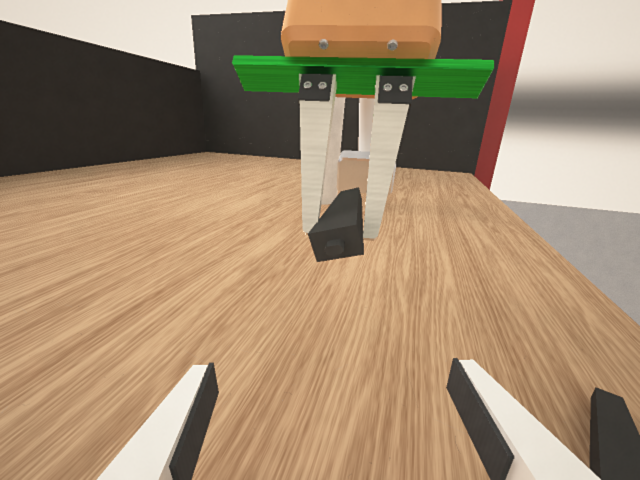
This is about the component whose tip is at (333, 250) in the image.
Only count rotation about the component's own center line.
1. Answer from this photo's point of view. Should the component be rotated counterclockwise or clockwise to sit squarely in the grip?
clockwise

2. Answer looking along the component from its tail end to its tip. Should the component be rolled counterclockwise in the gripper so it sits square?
yes
